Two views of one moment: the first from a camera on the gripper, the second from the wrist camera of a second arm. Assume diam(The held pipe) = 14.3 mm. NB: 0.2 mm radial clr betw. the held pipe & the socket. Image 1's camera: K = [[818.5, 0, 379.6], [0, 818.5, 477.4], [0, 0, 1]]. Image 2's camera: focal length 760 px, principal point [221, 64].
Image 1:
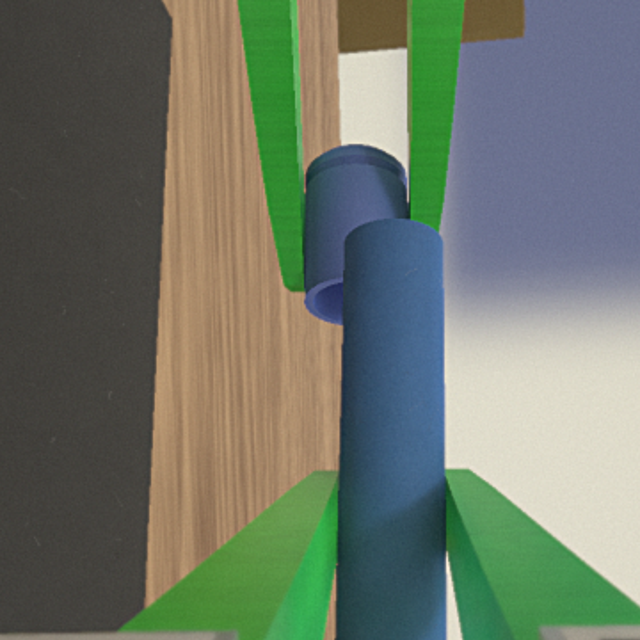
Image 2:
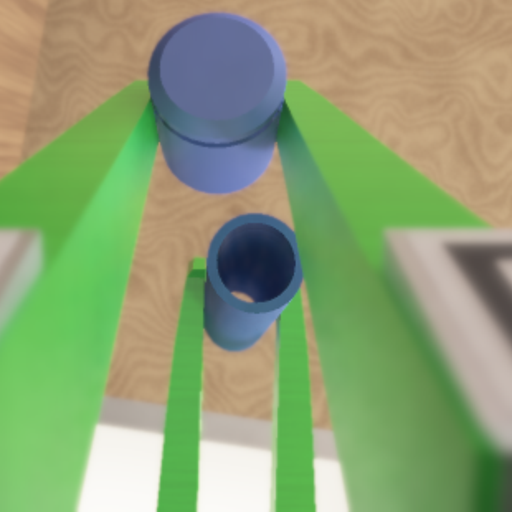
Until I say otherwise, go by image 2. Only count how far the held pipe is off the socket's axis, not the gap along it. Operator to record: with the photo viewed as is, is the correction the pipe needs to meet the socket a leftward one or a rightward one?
Leftward
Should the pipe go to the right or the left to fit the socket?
It should go to the left.
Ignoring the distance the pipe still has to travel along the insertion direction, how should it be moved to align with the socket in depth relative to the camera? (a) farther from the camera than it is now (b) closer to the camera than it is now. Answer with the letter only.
a
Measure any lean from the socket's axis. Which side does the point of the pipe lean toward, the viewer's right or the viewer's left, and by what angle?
The viewer's right, 2°
